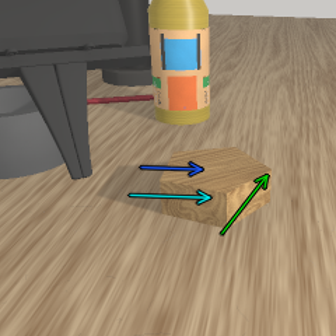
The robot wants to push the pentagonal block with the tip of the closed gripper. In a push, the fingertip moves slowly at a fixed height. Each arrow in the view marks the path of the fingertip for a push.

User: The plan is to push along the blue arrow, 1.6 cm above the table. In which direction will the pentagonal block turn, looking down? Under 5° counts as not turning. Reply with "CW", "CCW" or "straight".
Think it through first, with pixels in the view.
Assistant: The push goes from (141, 167) to (201, 169).
In the view, it goes mostly right.
The center of mass is at (213, 183).
The push's line passes above the center of mass.
Pushing right, above the center of mass, turns it clockwise.
Answer: CW
